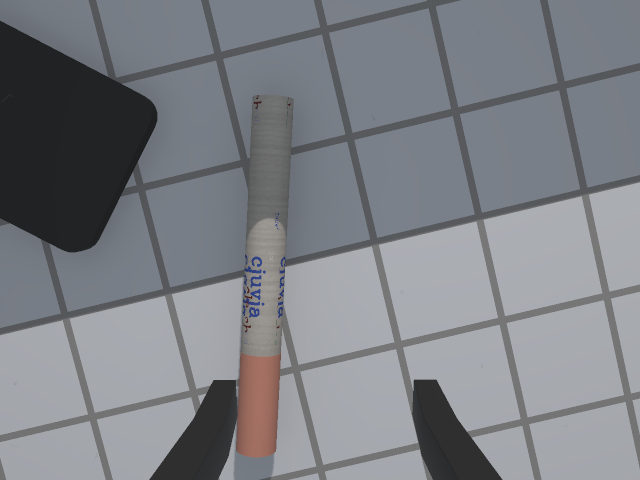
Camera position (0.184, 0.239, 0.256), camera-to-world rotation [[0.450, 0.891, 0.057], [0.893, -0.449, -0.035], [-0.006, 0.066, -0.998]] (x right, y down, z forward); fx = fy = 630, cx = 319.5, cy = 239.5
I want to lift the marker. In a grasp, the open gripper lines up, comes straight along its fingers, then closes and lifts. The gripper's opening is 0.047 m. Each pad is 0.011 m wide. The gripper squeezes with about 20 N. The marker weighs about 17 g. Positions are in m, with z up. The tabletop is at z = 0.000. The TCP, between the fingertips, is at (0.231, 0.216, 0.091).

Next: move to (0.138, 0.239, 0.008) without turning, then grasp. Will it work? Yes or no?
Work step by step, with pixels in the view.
Open fingertips: (209, 92) and (330, 91)
Their height above the table: 0.008 m
Way in: clear.
The fingers overlap it by 0.009 m from their tips.
Width at the pads: 0.015 m
Once gripped, the pads press on it head-on.
Weight: about 17 g
Center of mass: (264, 277)
The pads can hold that.
Answer: Yes
